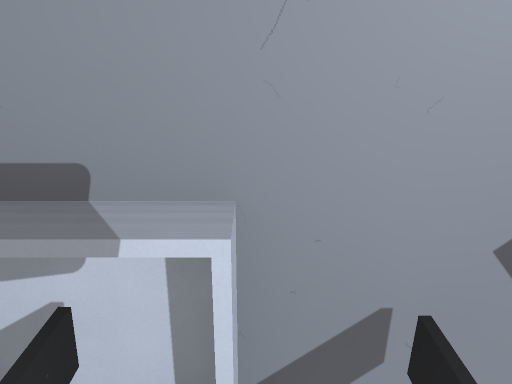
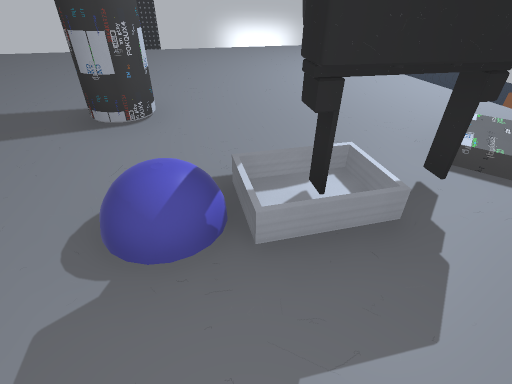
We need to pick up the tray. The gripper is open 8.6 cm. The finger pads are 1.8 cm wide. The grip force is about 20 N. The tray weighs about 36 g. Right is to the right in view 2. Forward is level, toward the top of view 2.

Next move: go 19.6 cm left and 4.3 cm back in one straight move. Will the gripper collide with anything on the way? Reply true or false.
true
